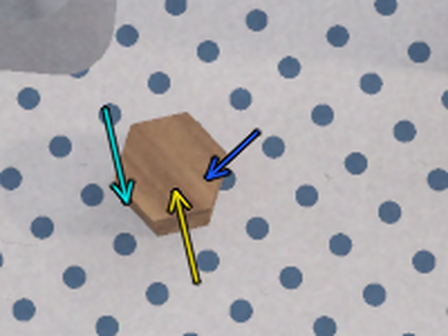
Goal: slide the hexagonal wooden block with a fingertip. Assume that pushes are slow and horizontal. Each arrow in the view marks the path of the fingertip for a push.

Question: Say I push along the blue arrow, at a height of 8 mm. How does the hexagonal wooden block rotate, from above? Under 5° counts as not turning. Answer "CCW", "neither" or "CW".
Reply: CW
